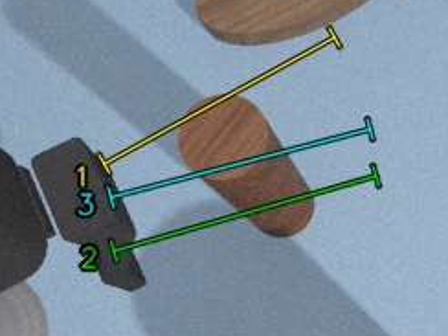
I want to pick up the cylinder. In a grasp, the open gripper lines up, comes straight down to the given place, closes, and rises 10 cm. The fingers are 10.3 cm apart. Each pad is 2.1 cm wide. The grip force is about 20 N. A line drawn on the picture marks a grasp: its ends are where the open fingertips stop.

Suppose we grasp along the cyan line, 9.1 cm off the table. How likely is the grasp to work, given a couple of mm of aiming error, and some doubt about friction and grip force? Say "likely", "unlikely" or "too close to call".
likely
